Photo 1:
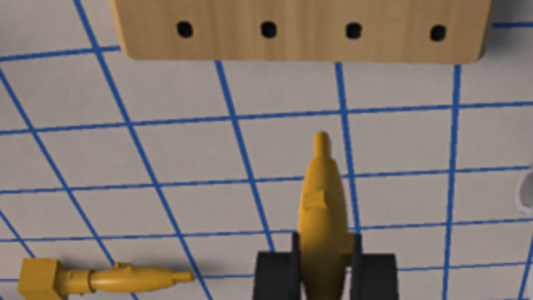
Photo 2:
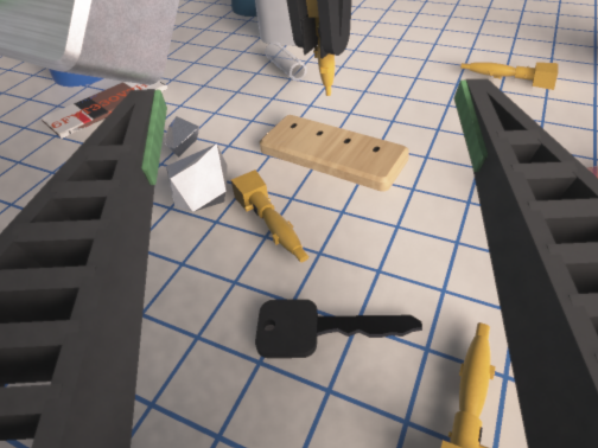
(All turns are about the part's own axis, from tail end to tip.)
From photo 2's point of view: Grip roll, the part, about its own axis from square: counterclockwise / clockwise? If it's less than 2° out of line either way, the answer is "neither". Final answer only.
Counterclockwise
